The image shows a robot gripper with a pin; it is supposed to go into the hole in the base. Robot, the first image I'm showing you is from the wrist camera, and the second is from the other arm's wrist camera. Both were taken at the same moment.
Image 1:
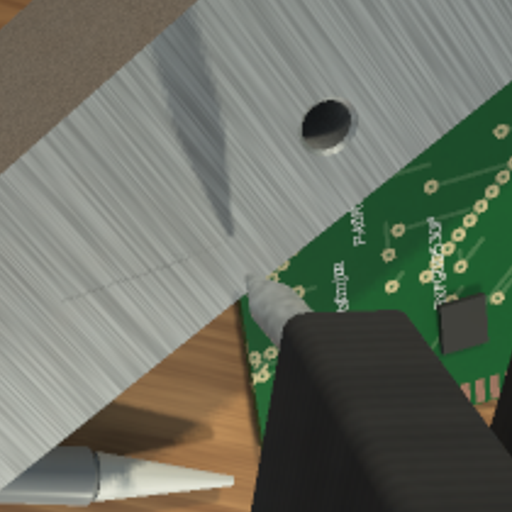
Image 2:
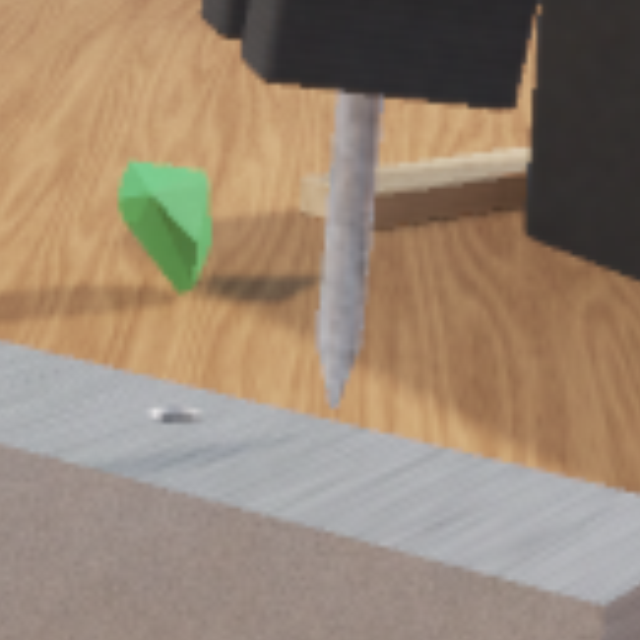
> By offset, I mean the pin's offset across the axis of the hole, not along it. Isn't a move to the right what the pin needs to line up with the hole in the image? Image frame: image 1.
Yes
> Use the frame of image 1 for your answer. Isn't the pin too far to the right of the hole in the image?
No
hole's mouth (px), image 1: (328, 126)
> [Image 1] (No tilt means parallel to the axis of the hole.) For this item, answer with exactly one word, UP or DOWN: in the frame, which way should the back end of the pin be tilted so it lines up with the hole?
UP
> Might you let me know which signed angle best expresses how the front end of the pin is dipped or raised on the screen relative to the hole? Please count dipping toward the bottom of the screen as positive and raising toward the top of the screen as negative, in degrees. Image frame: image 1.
-3°
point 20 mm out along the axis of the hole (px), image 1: (435, 191)
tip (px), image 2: (333, 408)
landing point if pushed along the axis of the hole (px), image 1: (239, 268)
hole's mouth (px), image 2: (178, 415)
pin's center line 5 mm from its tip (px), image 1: (267, 298)
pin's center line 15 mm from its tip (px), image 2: (346, 253)
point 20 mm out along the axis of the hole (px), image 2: (181, 210)
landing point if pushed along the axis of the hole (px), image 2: (332, 430)
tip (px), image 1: (248, 276)
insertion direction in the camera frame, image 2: [-0.04, 0.94, 0.35]
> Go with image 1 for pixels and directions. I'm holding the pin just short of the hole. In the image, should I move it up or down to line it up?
up
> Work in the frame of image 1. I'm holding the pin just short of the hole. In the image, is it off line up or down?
down
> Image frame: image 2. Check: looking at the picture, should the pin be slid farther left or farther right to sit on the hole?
Farther left
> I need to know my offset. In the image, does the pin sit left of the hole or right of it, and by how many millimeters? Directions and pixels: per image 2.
Right of it, 15 mm
